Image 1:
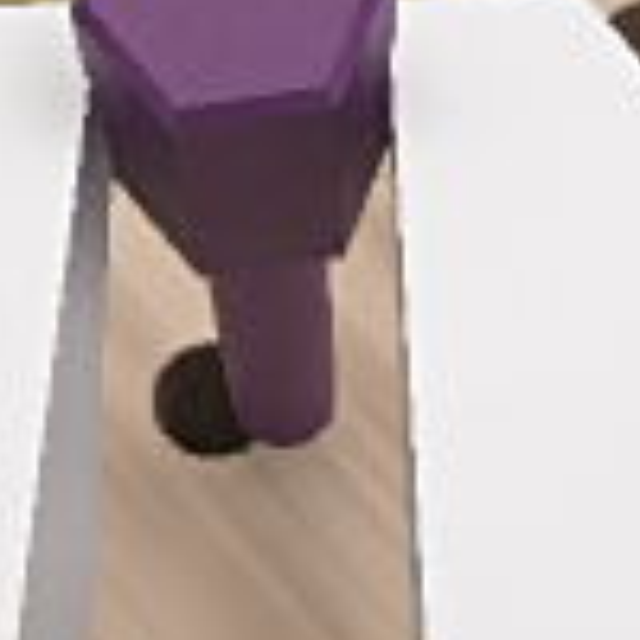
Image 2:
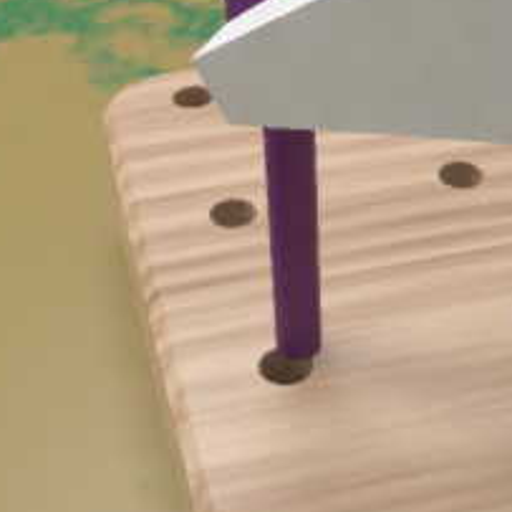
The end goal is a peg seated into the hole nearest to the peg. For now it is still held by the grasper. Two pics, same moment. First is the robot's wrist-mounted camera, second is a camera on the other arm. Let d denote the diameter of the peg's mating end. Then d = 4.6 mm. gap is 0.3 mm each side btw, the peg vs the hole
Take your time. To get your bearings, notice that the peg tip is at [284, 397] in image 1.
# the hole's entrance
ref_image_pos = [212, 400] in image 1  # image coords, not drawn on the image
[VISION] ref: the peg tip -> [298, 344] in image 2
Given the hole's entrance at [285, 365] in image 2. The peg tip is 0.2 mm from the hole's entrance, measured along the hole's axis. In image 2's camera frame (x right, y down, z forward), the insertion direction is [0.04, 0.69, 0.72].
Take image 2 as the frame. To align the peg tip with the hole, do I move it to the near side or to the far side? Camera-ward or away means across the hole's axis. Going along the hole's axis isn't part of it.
near side
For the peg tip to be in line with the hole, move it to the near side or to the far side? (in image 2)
near side
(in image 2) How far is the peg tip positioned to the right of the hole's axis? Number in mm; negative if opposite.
1
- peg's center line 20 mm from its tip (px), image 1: [266, 260]
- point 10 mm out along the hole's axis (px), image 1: [198, 337]
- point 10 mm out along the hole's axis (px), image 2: [281, 288]
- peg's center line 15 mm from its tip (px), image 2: [293, 225]
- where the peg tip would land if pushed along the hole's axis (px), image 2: [298, 345]
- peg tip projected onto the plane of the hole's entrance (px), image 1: [284, 398]
